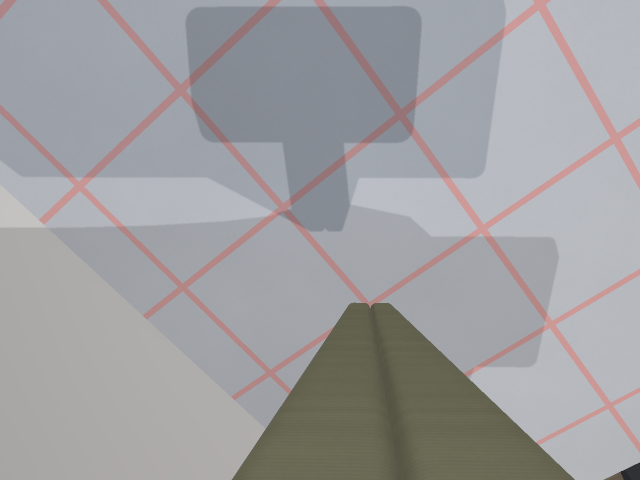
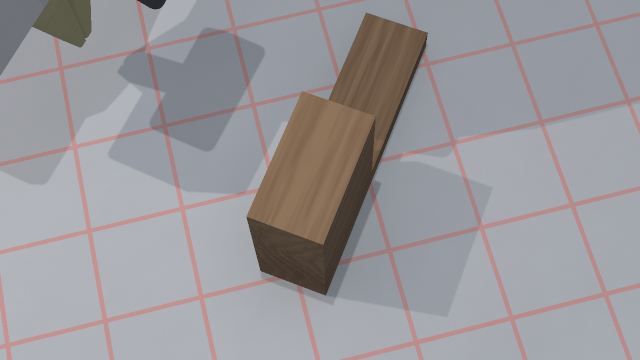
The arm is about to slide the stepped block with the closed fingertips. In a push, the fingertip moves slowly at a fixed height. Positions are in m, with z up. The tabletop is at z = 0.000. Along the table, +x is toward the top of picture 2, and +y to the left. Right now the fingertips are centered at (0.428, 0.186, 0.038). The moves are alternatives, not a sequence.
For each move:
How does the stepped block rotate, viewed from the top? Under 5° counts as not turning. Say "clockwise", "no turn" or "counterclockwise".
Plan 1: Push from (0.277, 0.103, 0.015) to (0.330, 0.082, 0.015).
no turn
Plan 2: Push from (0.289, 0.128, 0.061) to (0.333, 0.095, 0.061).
no turn
